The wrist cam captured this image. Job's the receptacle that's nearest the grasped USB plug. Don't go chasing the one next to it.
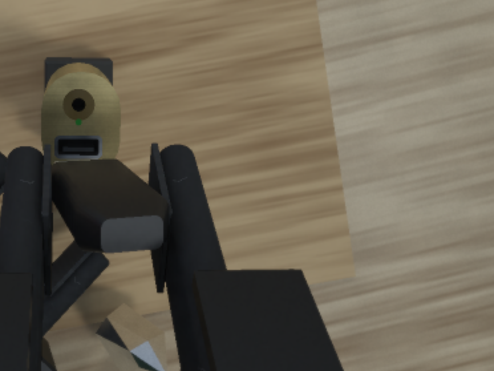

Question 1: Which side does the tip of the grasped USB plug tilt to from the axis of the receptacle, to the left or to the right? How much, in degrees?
11° left

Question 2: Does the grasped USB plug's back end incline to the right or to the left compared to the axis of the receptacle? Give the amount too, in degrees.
11° right

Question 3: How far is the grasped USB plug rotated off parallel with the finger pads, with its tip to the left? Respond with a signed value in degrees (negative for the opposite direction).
11

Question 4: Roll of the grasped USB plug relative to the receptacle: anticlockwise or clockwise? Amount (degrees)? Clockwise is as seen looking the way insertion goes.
1° anticlockwise

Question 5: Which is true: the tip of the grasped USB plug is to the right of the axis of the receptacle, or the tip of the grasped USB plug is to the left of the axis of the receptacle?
left

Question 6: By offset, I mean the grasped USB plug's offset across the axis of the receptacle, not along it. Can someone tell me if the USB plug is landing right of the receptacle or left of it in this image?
It's landing left of it.
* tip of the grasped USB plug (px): [76, 168]
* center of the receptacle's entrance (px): [78, 147]
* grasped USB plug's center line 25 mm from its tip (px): [98, 194]

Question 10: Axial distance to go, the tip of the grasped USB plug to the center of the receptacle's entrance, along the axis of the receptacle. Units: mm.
Hard to tell from nearly end-on: about 11 to 31 mm. A side view would settle it.
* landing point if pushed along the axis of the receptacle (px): [74, 147]
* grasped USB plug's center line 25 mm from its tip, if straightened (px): [78, 194]
